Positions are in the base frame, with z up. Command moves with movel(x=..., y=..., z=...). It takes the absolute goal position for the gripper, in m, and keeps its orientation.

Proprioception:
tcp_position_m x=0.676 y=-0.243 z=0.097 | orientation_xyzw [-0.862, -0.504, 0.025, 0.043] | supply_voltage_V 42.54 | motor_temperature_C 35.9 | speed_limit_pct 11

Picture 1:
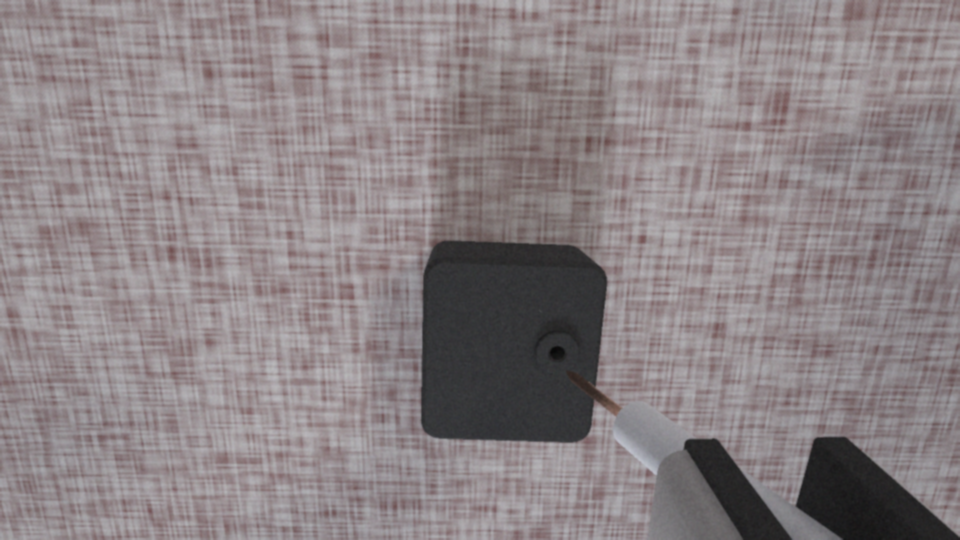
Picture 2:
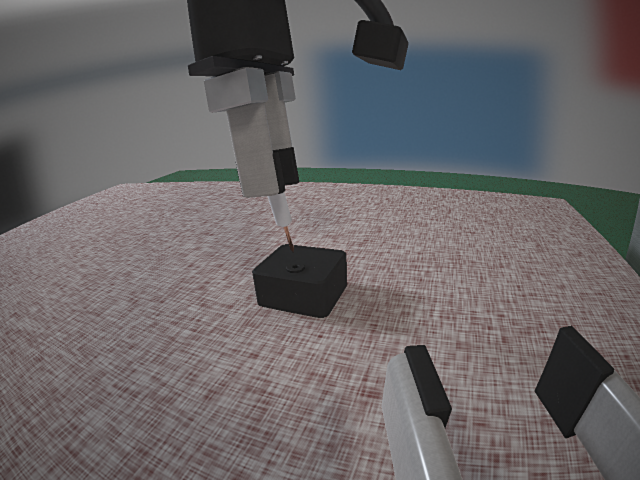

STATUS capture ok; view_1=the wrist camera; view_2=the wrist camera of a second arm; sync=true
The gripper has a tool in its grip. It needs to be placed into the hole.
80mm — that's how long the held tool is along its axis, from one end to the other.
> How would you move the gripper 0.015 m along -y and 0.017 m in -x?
movel(x=0.659, y=-0.258, z=0.097)
